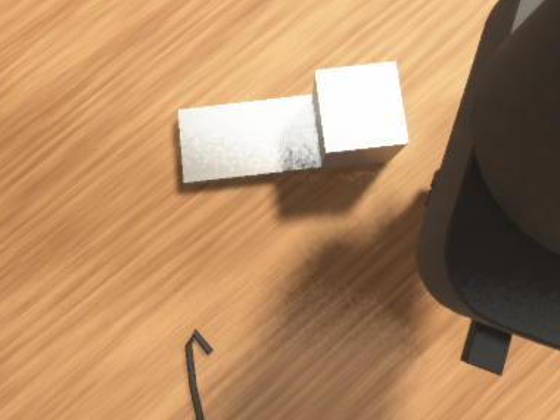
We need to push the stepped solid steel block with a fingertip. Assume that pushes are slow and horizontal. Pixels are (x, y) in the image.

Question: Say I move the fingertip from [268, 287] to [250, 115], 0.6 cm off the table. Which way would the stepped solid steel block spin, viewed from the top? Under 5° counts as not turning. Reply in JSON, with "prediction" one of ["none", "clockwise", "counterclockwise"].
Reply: {"prediction": "clockwise"}
